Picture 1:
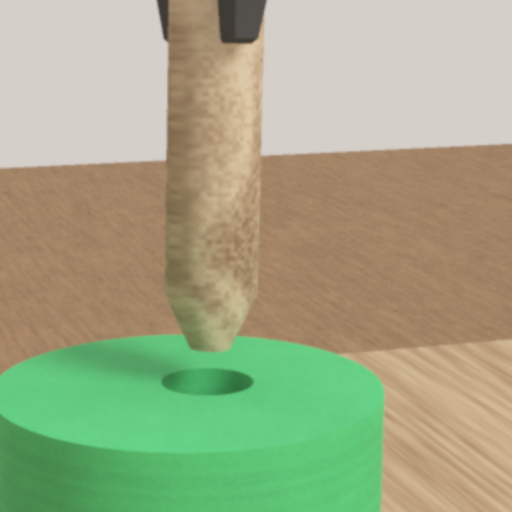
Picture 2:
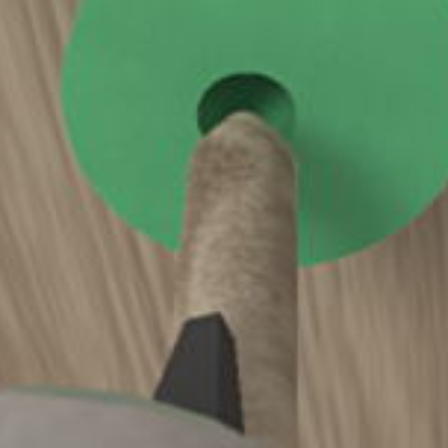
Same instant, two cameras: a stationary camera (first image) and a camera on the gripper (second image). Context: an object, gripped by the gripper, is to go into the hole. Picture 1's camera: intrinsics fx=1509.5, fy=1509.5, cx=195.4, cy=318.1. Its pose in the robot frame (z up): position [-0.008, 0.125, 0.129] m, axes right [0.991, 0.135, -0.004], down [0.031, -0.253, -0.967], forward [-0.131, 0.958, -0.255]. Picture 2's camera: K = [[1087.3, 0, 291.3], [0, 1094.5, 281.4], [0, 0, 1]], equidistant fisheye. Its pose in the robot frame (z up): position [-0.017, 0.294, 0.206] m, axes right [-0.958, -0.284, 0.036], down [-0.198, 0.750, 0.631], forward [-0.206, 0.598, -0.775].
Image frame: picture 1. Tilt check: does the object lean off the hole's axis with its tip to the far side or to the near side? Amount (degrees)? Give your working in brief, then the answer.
If it were straight, the object would be seen about 74° from end-on
It's seen about 79° from end-on
Its tail end leans 79 - 74 = 5° to the far side, so its tip points to the near side
=> 5° to the near side

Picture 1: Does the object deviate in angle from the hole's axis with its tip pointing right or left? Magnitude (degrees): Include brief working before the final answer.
Tip at (209, 348)
50 mm back along its center line: (215, 65)
If it were straight, that would be at (209, 66)
The difference has a component of 6.3 px right
At about 5.81 px/mm, that's 6.3 / 5.81 = 1.1 mm
Its tail end leans asin(1.1 / 50) = 1° that way, so its tip points left
=> 1° left

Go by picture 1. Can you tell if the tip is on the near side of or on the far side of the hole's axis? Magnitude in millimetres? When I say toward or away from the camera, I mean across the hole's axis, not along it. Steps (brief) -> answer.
Picture 1: tip at (209, 348), hole at (207, 381)
Picture 2: tip at (245, 129), hole at (246, 116)
Let g be the gap along the axis, d the offset away from picture 1's camera, and s the offset to the right in picture 1
s ≈ 0.4 mm
In picture 1 it looks 5.9 mm out along the axis: 0.96 g + 0.3 d = 5.9
In picture 2 it looks 2.2 mm out along the axis: 0.51 g + 0.85 d - 0.12 s = 2.2
Solving: g = 6.5 mm, d = -1.3 mm
=> 1.3 mm to the near side
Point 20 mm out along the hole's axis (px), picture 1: (207, 273)
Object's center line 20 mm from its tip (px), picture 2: (240, 210)
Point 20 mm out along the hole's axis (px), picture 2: (246, 183)
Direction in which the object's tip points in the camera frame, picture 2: [0.00, -0.70, 0.72]
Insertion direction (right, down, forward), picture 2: [-0.04, -0.63, 0.77]
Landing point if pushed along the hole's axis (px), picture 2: (245, 109)
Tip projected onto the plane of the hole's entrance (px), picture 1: (209, 383)

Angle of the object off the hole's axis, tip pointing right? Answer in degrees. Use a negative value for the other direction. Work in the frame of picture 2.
2
